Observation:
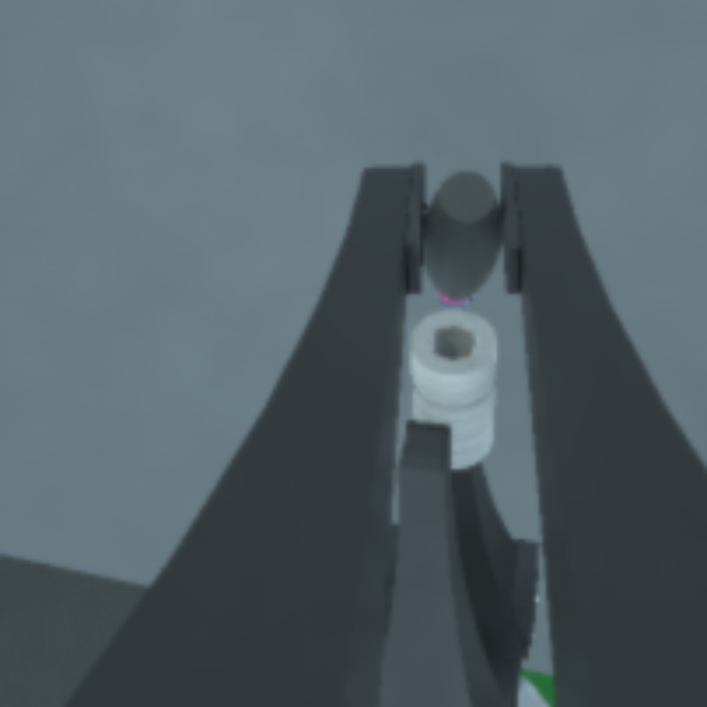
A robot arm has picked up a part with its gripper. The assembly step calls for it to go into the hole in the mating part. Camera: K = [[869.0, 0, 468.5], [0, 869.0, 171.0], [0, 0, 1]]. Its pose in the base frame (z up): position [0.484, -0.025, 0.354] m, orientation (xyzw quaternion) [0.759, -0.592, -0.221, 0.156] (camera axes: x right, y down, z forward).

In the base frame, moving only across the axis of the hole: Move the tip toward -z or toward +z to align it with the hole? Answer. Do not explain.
+z
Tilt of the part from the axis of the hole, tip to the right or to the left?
left
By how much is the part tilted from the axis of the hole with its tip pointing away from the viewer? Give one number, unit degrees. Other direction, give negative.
28
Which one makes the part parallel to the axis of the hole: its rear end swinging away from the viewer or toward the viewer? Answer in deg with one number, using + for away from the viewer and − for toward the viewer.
28
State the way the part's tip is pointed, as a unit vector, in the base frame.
[-0.83, -0.03, -0.55]
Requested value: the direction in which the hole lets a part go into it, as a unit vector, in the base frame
[-0.98, -0.18, -0.11]
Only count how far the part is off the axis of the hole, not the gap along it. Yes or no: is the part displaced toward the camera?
No
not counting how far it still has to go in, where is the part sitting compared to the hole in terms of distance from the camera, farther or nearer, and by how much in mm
farther, 4.9 mm
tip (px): (454, 291)
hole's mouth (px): (453, 341)
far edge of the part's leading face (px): (455, 272)
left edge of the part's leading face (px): (435, 290)
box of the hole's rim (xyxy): [431, 324, 475, 358]
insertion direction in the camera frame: [-0.01, 0.80, 0.60]
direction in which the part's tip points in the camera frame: [-0.05, 0.42, 0.90]
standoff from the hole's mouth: 5.5 mm
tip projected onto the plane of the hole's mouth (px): (455, 316)
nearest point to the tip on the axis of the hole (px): (453, 315)
